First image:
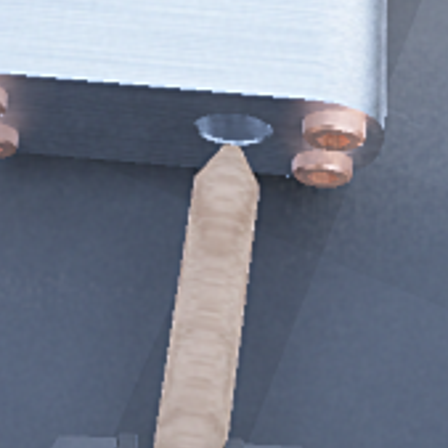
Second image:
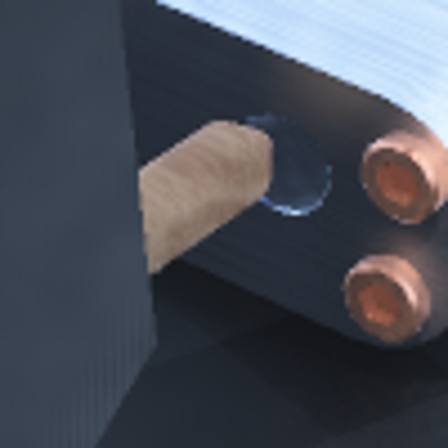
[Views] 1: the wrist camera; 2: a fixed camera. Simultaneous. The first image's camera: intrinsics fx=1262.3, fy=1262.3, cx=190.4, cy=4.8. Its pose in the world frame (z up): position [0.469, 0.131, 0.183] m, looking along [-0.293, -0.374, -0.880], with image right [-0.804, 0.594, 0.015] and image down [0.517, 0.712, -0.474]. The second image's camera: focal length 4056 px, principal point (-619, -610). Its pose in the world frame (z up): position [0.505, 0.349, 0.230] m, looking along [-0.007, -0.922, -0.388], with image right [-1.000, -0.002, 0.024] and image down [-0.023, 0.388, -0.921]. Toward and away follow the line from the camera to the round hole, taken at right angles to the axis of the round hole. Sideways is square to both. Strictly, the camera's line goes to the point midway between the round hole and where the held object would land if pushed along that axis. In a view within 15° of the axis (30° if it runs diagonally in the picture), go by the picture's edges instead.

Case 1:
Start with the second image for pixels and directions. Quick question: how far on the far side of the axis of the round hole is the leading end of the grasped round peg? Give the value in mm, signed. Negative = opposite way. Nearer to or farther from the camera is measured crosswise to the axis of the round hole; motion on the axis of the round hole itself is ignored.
-3
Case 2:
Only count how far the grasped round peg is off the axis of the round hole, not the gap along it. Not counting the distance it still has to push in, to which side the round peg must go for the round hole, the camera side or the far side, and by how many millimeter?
To the far side, 3 mm.
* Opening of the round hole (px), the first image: (232, 129)
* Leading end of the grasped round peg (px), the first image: (231, 147)
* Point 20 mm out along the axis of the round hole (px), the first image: (217, 322)
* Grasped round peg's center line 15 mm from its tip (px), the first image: (211, 295)
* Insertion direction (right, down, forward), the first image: [0.09, -0.88, 0.47]
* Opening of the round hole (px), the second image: (281, 163)
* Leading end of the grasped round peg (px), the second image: (262, 142)
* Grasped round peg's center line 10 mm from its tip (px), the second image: (183, 195)
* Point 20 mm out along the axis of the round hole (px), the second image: (137, 279)
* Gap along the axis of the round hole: 3 mm
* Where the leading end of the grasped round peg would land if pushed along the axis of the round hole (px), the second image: (286, 123)
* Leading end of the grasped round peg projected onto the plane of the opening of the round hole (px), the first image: (234, 115)
